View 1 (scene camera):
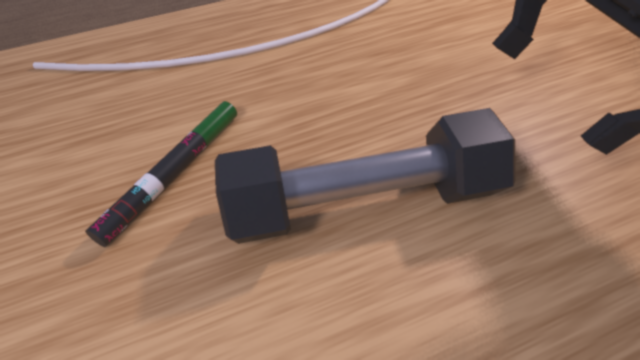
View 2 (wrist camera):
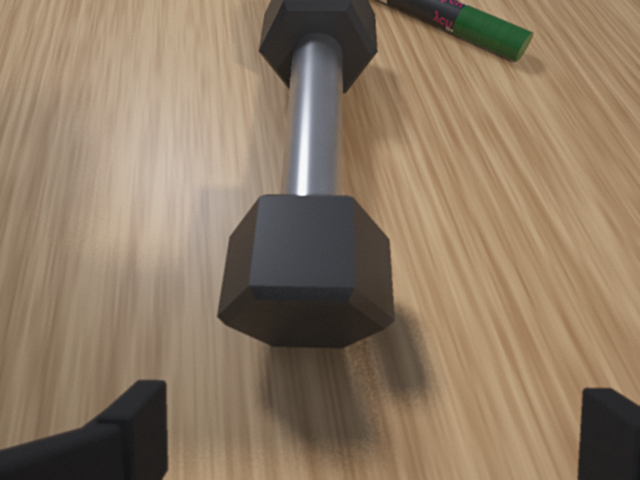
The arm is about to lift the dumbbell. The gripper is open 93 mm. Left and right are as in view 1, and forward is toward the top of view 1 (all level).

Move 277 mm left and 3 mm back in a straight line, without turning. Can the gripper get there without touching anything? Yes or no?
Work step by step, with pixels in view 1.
Path of the gripper's tip: (542, 92) to (108, 113)
Height above the table: 53 mm to 53 mm
After 67 mm, a finger hits the dumbbell at (478, 151).
Answer: No
